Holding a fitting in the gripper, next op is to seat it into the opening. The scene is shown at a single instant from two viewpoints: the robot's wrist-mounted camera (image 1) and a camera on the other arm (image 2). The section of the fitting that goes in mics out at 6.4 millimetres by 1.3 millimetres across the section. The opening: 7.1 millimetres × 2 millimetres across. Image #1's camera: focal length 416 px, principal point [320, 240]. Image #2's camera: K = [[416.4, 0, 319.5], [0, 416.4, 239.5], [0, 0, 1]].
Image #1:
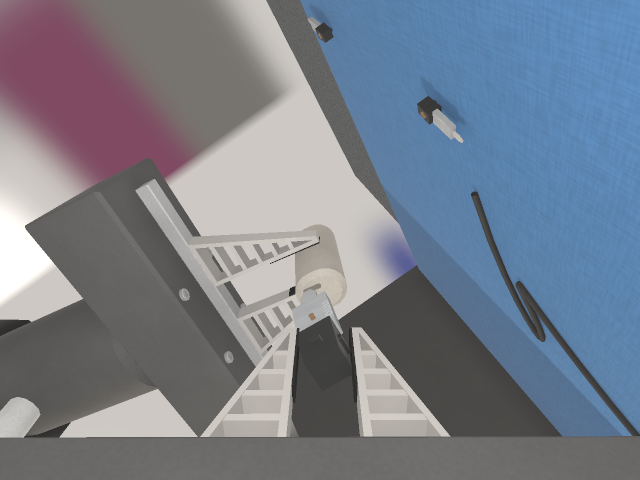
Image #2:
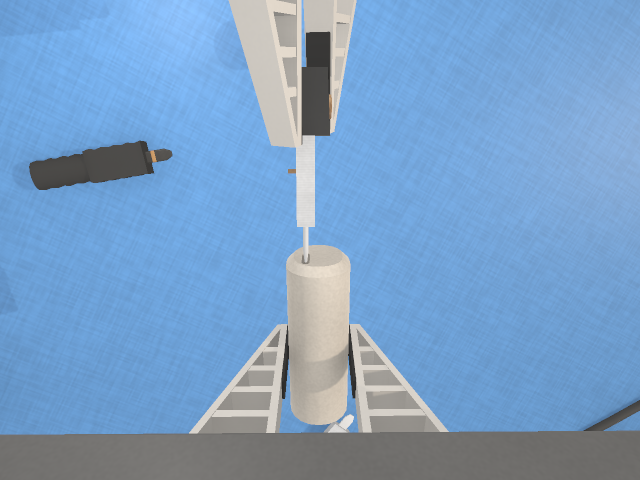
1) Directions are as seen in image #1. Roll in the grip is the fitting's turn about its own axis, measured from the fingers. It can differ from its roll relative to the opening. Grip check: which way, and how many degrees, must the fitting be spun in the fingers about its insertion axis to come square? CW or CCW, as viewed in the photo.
CW 28°
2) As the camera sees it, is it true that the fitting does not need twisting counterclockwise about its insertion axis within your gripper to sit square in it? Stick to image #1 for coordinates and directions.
Yes
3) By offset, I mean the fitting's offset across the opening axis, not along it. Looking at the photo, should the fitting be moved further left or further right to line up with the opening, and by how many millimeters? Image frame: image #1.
Further right, 1.9 mm
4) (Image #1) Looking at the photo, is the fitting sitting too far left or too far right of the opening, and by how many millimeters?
Too far left, 1.9 mm
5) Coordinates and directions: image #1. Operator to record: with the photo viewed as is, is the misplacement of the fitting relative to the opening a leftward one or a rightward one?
Leftward
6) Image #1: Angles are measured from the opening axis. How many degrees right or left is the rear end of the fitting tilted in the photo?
6° right.
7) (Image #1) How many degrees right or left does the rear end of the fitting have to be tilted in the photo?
6° left.
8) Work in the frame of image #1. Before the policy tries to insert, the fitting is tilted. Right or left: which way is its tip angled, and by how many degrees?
Left, 6 degrees
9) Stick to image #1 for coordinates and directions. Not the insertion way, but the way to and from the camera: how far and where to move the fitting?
0.8 mm closer to the camera
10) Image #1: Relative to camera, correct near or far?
Near
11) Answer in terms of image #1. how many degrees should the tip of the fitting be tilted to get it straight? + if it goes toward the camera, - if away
+2°
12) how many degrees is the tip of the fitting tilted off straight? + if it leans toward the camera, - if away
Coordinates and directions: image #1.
-2°
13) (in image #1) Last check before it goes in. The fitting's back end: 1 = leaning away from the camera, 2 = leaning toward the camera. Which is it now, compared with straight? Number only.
2
